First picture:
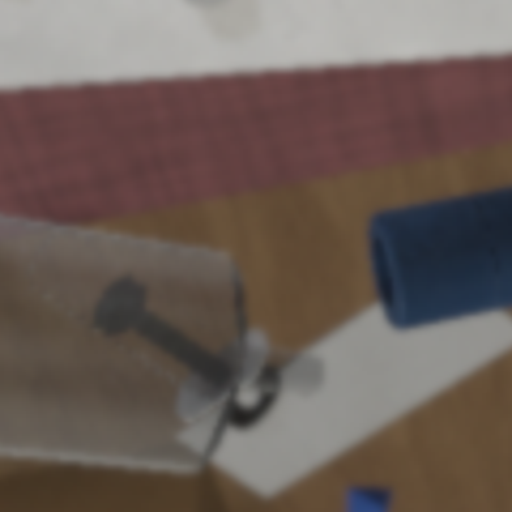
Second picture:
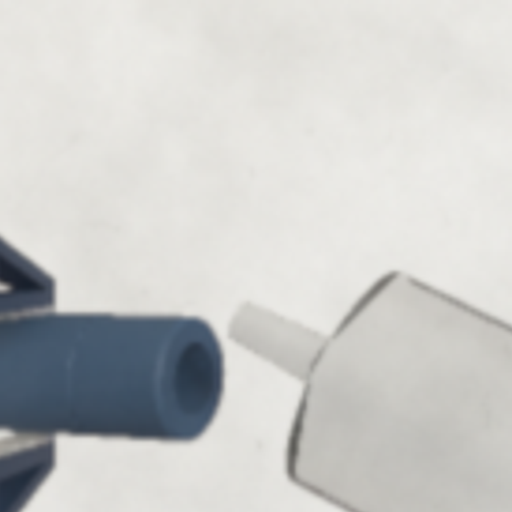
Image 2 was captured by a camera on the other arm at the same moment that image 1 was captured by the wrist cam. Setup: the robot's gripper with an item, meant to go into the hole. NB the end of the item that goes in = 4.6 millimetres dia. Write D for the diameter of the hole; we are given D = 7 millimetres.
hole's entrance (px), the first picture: [383, 272]
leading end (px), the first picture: [317, 375]
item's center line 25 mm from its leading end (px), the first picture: [65, 342]
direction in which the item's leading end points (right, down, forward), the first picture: [0.87, 0.19, 0.45]
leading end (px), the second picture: [239, 319]
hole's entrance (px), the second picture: [194, 379]
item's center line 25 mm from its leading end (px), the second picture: [483, 445]
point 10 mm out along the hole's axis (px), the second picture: [287, 383]
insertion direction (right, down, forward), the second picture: [-0.95, 0.00, 0.32]
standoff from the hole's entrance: 0.83 cm
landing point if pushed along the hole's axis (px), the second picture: [159, 317]
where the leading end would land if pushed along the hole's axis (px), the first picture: [398, 357]
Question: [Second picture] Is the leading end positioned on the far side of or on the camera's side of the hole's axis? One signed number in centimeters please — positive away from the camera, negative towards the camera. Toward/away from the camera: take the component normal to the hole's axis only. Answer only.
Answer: -0.65
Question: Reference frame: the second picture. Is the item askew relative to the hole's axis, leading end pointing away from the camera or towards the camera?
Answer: towards
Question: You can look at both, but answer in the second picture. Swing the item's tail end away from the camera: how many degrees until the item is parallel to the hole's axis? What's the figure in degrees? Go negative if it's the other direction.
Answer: -7
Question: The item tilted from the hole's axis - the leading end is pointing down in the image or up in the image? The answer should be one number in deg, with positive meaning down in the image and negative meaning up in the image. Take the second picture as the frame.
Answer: -23
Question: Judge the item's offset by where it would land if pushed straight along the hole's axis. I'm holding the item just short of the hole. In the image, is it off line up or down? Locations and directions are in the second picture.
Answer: up
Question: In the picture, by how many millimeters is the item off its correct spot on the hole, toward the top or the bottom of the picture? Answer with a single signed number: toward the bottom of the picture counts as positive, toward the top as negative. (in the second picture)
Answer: -5.5 mm
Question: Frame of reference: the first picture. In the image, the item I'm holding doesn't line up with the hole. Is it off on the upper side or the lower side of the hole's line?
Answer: lower
